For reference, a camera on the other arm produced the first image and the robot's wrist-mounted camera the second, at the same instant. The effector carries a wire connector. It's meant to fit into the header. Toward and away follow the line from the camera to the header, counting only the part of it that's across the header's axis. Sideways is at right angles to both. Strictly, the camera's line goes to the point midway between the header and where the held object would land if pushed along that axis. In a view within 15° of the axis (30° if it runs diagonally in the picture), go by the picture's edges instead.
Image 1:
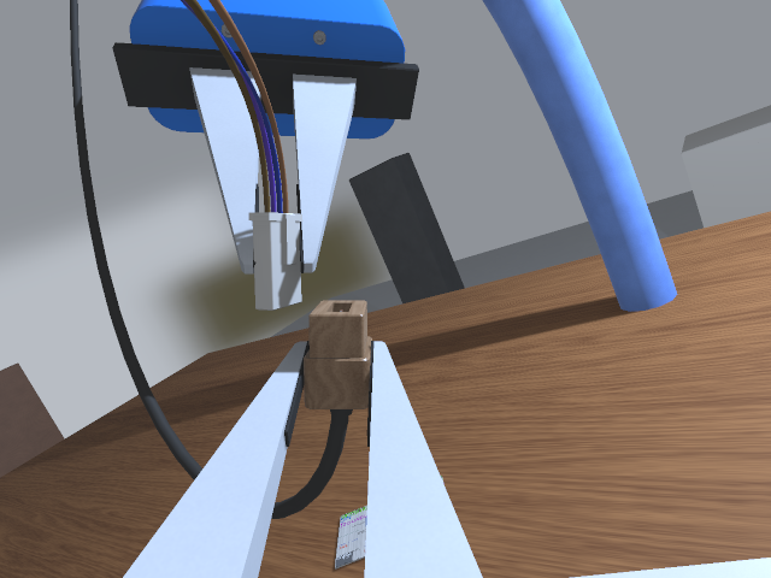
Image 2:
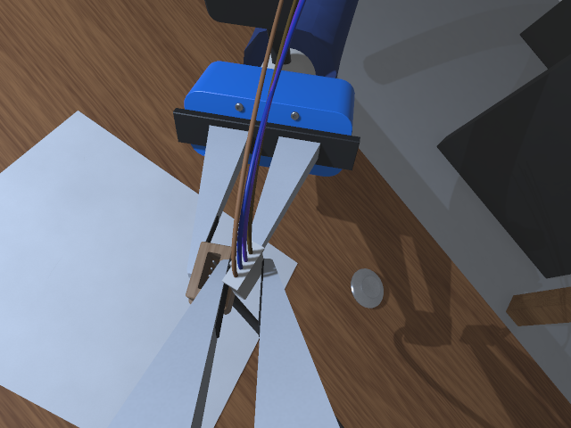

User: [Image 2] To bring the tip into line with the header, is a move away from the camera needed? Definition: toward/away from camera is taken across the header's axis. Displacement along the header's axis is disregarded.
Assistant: yes

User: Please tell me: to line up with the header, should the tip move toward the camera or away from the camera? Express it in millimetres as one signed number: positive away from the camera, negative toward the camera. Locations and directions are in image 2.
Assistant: +12.0

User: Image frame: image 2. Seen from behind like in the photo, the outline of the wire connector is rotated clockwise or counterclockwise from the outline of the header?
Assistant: clockwise

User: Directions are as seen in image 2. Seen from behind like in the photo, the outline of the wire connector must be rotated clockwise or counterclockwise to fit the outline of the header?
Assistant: counterclockwise

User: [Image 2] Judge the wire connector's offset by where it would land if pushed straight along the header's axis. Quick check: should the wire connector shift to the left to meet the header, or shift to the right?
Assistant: It should shift to the left.

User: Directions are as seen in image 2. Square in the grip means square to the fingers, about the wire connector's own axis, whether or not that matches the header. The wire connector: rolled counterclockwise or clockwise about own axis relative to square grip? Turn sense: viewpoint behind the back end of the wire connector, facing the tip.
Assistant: clockwise

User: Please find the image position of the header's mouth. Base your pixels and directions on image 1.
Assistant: (340, 306)

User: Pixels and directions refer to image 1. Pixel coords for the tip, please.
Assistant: (279, 305)

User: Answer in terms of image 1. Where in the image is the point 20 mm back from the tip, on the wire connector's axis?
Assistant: (277, 232)

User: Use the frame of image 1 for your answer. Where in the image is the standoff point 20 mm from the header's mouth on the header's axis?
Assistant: (339, 232)

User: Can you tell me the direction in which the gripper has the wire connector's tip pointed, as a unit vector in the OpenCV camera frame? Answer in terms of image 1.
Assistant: [0.00, 0.99, 0.13]

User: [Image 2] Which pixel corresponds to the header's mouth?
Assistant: (209, 270)

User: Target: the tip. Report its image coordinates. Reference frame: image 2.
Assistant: (249, 280)

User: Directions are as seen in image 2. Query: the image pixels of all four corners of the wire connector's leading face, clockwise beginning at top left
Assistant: (254, 260), (265, 267), (245, 300), (233, 293)

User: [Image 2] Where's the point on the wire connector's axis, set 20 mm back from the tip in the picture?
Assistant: (244, 267)

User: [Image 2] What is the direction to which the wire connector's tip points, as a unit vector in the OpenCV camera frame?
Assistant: [-0.01, 0.39, 0.92]

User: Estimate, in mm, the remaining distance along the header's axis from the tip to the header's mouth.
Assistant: 0.1 mm

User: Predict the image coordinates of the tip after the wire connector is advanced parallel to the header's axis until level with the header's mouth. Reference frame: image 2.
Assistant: (249, 280)

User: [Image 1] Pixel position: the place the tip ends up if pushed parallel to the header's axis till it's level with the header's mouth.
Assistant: (279, 306)

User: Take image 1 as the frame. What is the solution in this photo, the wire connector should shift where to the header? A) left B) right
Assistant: B

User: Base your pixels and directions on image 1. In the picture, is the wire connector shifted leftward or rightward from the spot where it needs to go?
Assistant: It's shifted leftward.
